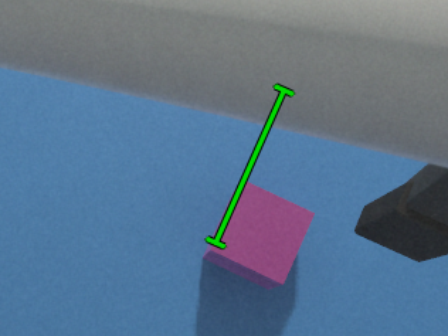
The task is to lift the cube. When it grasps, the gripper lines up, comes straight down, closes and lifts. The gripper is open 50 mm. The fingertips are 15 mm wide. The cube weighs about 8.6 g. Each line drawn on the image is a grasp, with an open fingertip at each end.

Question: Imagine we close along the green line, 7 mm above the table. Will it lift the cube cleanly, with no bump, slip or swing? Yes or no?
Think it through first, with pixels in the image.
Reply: Open fingertips: (215, 242) and (284, 90)
Way in: a finger hits the cube at (249, 254).
Answer: No
